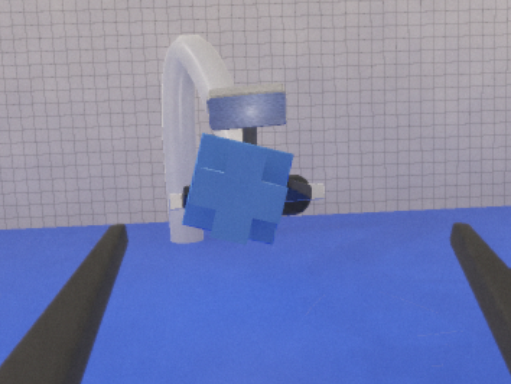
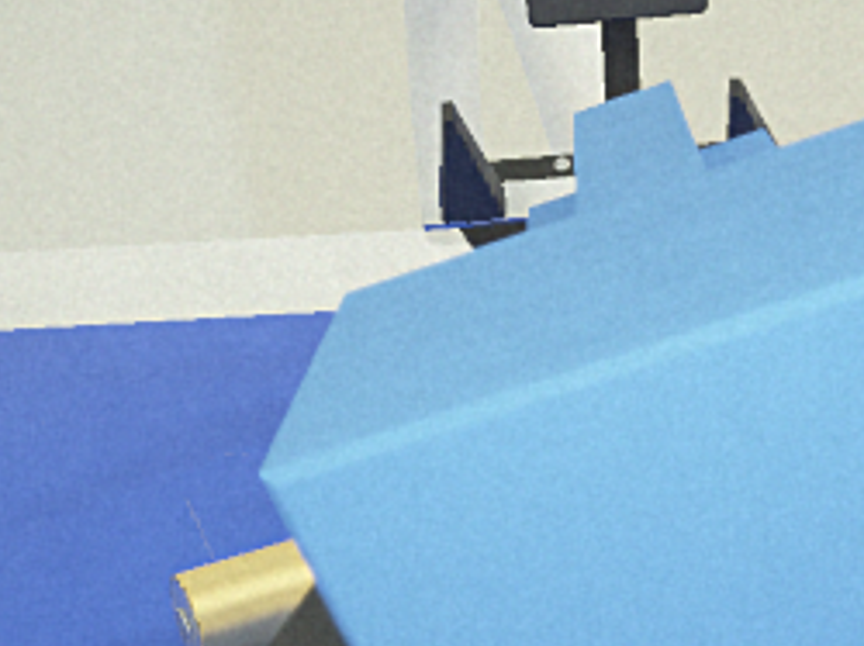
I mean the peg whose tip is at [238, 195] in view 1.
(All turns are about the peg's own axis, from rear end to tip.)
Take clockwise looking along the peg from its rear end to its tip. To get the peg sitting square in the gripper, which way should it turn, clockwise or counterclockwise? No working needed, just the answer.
Clockwise
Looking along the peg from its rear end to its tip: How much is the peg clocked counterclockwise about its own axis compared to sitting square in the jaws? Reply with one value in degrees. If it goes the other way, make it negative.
17
